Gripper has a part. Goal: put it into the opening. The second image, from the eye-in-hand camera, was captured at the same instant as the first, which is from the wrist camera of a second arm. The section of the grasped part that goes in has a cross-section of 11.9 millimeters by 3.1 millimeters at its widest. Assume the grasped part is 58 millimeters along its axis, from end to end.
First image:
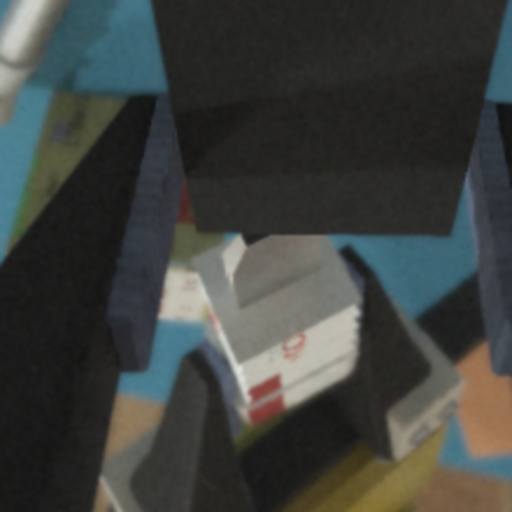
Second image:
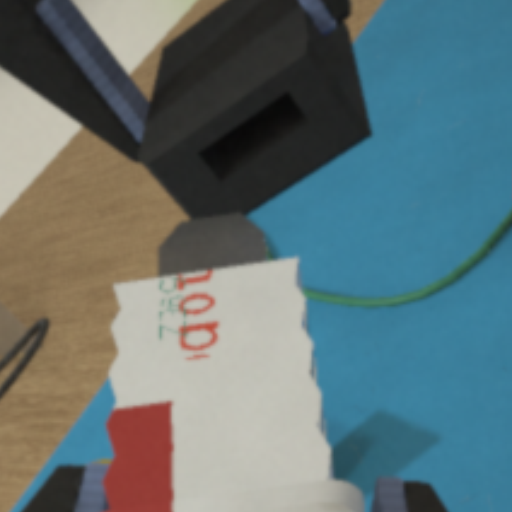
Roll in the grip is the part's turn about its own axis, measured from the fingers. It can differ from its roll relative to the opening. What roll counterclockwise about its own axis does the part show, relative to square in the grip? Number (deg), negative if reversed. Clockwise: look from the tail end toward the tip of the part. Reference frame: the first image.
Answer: +10

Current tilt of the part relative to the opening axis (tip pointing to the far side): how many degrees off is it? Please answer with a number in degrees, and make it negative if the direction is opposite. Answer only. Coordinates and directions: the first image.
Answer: -8

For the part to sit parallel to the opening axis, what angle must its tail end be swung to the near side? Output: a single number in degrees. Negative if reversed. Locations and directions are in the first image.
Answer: +8

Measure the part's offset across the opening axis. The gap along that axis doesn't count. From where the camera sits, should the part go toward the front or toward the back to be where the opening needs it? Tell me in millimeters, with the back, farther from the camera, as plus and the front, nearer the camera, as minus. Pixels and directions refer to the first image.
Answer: -2.1 mm

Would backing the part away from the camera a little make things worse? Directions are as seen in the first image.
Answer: Yes

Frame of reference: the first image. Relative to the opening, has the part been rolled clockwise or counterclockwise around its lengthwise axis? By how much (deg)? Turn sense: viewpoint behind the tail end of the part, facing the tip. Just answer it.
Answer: 28° clockwise

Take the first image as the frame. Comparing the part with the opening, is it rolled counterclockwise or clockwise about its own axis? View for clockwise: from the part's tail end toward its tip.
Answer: clockwise
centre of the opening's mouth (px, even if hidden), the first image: (333, 191)
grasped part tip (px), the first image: (270, 227)
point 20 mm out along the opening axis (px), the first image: (330, 279)
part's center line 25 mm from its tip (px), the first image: (277, 295)
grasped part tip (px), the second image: (211, 223)
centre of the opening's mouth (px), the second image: (253, 138)
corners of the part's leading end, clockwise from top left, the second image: (180, 221), (239, 212), (242, 225), (183, 233)
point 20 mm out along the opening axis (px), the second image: (251, 221)
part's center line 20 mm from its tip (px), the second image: (219, 342)
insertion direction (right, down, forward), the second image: [-0.02, -0.66, 0.75]
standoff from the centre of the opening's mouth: 10.7 mm
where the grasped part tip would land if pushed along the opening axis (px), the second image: (215, 179)
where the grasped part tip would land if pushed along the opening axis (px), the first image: (266, 176)
